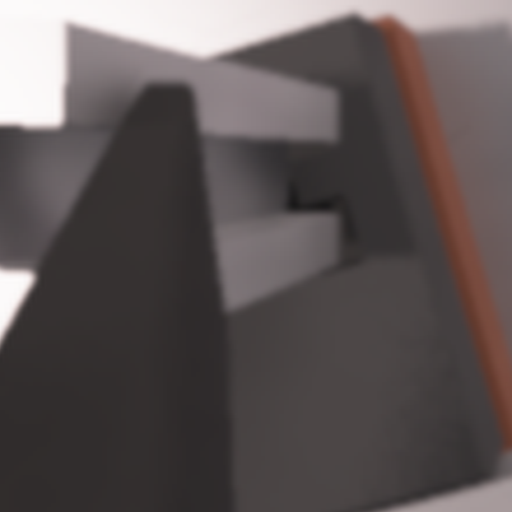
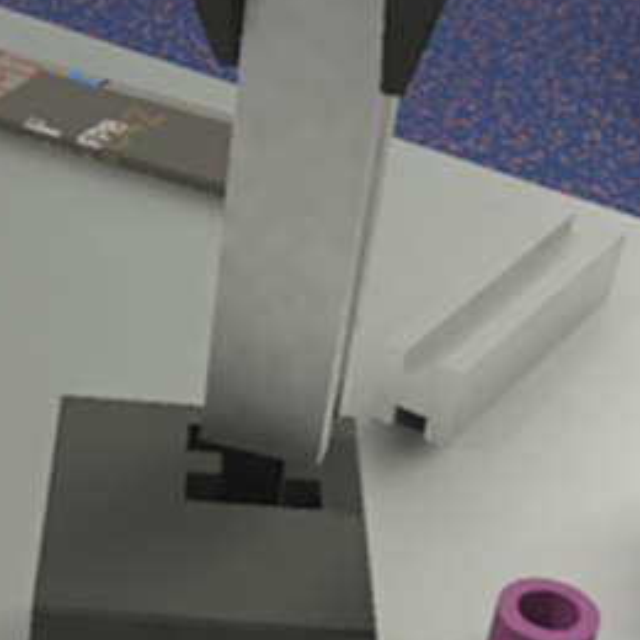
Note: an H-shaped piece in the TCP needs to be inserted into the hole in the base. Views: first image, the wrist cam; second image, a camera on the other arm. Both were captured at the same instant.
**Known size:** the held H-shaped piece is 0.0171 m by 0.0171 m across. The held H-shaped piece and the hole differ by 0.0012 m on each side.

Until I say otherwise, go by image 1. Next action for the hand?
Turn the H-shaped piece 17° anticlockwise, as seen from its tail end. Shift the H-shaped piece 2 mm to the left and 2 mm toward the bottom of the picture. Then push it straight in.
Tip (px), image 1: [252, 176]
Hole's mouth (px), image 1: [250, 196]
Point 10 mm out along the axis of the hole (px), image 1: [226, 199]
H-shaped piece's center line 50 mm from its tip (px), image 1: [76, 185]
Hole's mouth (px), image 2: [252, 465]
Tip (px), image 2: [274, 421]
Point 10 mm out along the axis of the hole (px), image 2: [260, 408]
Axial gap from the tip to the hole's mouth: 7 mm
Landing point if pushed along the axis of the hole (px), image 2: [269, 460]
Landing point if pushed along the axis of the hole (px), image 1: [267, 175]

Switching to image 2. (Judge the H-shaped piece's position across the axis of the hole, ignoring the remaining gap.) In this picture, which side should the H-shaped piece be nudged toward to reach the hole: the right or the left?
It should be nudged toward the left.
